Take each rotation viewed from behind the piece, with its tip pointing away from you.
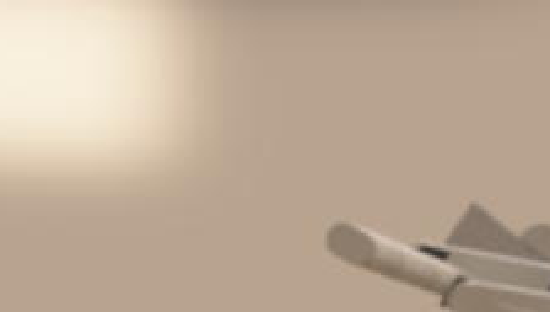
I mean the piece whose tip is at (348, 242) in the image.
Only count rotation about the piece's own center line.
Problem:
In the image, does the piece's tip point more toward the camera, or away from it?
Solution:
toward
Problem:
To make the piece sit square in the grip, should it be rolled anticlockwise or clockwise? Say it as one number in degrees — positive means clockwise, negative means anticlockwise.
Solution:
-11
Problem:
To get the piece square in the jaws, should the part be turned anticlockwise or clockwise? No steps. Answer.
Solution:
anticlockwise
